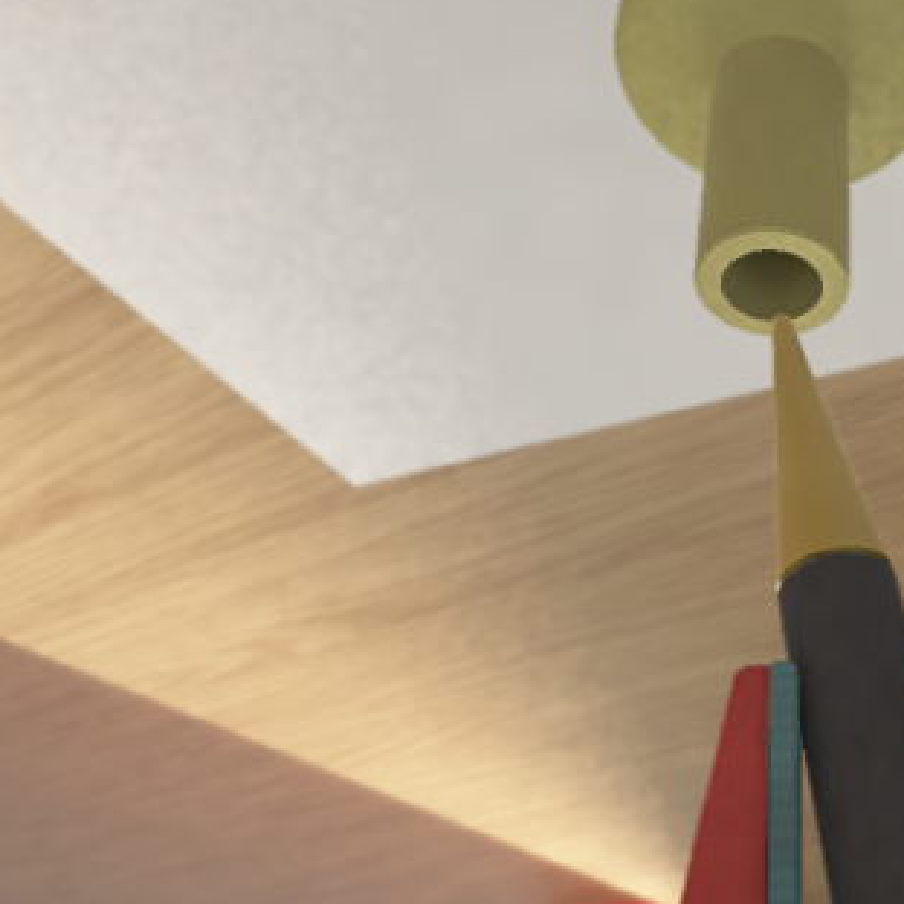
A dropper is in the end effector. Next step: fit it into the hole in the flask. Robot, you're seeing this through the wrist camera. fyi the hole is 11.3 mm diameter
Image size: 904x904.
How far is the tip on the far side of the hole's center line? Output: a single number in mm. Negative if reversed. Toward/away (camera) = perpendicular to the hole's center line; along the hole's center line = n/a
-7
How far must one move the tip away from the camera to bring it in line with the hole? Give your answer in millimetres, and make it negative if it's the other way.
7
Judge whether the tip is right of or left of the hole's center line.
Right
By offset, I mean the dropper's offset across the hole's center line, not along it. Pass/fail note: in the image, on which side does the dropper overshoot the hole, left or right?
Right
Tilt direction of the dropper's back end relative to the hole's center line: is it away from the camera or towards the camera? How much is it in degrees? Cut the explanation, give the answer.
Towards, 3.6 degrees
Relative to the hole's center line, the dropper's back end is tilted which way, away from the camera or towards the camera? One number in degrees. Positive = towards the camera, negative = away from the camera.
3.6
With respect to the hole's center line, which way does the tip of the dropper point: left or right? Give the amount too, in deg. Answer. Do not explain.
Left, 10.1 degrees
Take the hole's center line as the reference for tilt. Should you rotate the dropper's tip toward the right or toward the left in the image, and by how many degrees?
Toward the right, 10.1°
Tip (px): (780, 321)
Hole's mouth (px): (772, 286)
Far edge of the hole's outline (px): (770, 321)
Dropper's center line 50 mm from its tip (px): (876, 776)
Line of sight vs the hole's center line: 46.3 degrees
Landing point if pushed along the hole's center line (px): (783, 240)
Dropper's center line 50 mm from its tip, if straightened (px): (762, 798)
